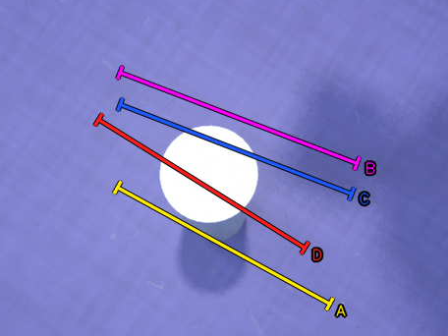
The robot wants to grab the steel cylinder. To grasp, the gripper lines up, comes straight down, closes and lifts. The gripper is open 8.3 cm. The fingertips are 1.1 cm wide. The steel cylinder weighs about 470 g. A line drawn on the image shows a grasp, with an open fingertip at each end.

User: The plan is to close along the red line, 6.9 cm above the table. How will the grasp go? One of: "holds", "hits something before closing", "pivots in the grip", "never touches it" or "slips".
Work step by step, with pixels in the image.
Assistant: Open fingertips: [98, 119] and [304, 247]
Way in: clear.
The fingers overlap it by 3.7 cm from their tips.
Width at the pads: 2.8 cm
Once gripped, the pads press on it head-on.
Weight: about 470 g
Center of mass: [213, 196], 0.0 cm horizontally from the middle of where it's gripped
The pads can hold that.
Answer: holds
